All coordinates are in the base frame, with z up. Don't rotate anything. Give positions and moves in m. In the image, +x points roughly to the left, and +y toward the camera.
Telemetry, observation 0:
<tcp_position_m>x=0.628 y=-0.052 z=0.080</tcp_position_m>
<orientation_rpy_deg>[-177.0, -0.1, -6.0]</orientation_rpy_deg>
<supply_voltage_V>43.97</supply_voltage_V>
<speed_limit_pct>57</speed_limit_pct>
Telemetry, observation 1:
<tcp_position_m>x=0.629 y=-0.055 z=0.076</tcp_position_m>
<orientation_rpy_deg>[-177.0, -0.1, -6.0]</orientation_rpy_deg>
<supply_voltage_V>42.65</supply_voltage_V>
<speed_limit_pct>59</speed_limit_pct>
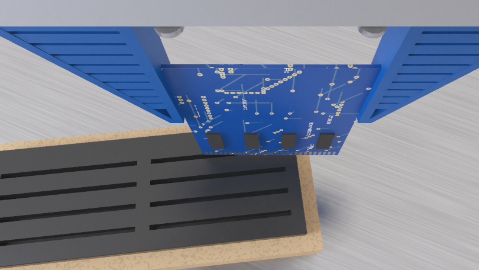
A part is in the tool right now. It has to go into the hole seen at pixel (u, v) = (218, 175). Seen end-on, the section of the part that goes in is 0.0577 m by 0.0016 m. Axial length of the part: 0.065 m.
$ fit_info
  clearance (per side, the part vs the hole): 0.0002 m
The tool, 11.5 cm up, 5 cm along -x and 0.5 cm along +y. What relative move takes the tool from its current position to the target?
x=-0.050 y=0.005 z=0.115
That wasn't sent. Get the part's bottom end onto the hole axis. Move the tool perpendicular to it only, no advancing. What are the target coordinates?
x=0.652 y=-0.048 z=0.076
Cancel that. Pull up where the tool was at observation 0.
x=0.628 y=-0.052 z=0.080
